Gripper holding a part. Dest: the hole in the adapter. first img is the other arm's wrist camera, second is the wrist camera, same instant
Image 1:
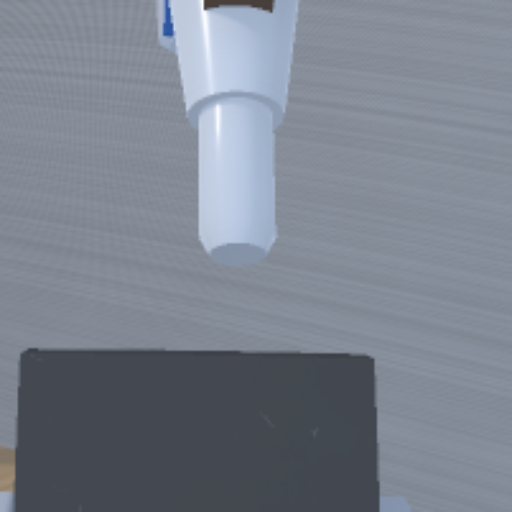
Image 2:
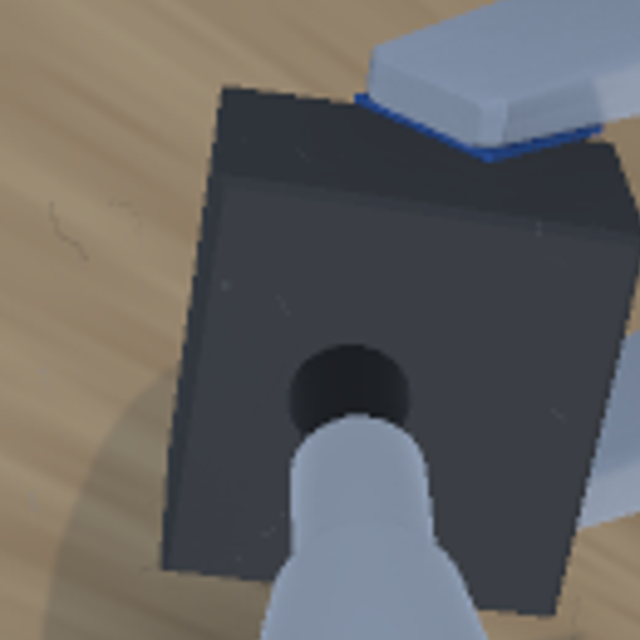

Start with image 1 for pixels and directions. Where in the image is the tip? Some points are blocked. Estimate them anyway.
(237, 254)

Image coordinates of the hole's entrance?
(195, 407)

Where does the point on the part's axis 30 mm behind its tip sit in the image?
(234, 51)

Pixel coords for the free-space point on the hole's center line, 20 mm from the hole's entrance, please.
(195, 250)

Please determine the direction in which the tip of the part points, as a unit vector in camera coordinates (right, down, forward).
[-0.01, 0.98, -0.21]

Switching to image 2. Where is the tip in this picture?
(357, 459)

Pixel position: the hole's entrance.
(349, 399)

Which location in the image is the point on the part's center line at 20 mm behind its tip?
(368, 609)

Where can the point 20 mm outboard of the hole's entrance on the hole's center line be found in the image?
(358, 525)

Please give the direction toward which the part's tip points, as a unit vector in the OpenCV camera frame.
[-0.03, -0.60, 0.80]

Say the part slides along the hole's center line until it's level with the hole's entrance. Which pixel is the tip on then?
(348, 339)

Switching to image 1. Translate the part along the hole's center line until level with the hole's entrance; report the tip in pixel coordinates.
(239, 410)

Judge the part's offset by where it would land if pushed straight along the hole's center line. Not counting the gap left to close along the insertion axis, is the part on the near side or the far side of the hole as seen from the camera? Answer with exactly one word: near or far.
far

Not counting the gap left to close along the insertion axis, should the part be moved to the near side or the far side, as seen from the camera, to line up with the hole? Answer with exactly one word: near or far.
near
